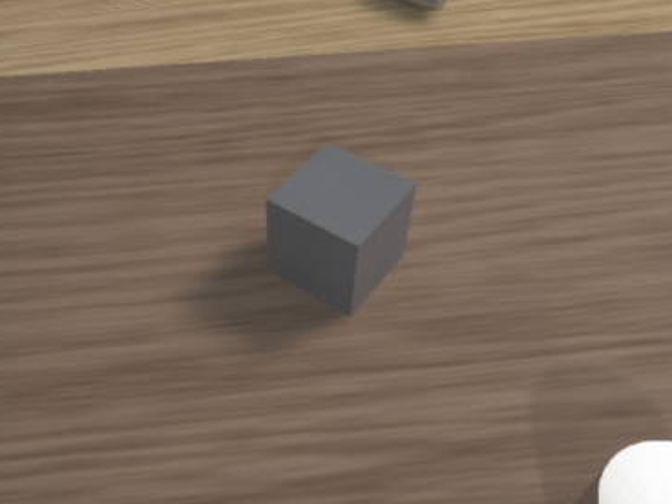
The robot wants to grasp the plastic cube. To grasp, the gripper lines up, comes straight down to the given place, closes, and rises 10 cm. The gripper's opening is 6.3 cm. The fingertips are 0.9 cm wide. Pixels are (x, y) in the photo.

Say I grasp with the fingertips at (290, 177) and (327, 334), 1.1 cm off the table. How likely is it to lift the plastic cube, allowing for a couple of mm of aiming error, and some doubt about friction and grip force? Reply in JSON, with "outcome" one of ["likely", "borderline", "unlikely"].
{"outcome": "unlikely"}
